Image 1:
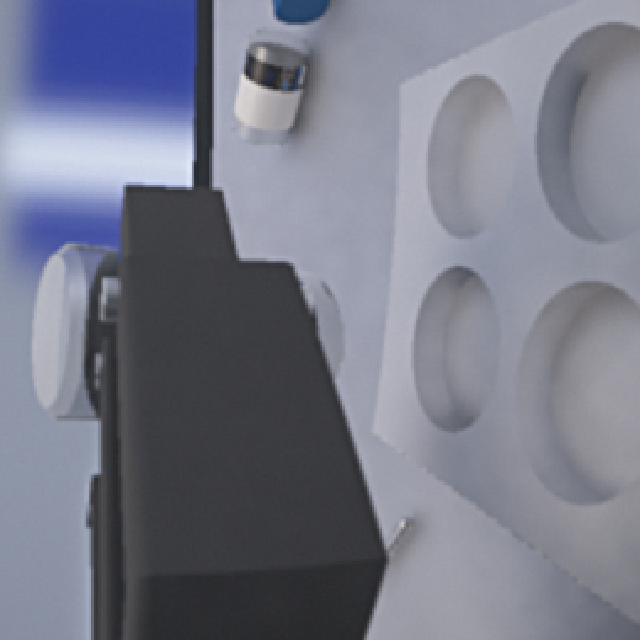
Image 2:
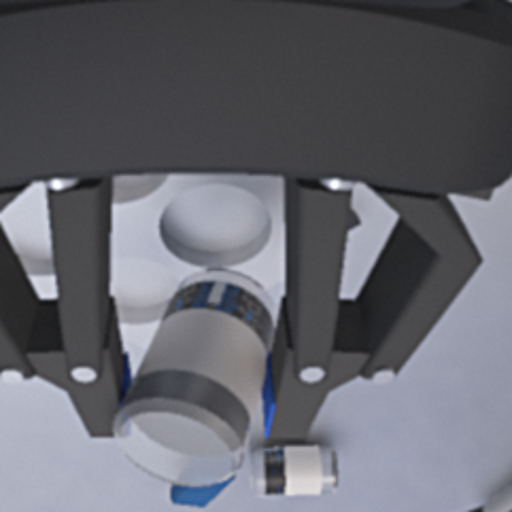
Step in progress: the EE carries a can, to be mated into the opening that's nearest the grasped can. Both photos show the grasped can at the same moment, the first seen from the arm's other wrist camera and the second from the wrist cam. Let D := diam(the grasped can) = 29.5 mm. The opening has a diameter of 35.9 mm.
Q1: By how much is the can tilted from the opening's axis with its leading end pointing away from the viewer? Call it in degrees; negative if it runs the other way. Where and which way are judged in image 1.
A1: 17

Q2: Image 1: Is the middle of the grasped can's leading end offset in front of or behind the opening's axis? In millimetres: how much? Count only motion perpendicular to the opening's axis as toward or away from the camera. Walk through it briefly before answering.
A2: Image 1: leading end at (303, 346), opening at (452, 349)
Image 2: leading end at (226, 308), opening at (215, 229)
Let g be the gap along the axis, d the offset away from image 1's camera, and s the offset downward in image 1
s ≈ 0.6 mm
In image 1 it looks 29.9 mm out along the axis: 0.83 g + 0.55 d = 29.9
In image 2 it looks 2.1 mm across the axis (right is positive): 0.79 d + 0.62 s = 2.1
Solving: g = 34.6 mm, d = 2.2 mm
Answer: 2.2 mm behind
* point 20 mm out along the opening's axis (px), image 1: (371, 346)
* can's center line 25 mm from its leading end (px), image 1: (192, 340)
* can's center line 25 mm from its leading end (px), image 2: (204, 368)
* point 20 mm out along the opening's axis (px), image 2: (217, 271)
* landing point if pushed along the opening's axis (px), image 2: (222, 230)
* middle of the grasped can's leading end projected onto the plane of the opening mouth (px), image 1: (446, 351)
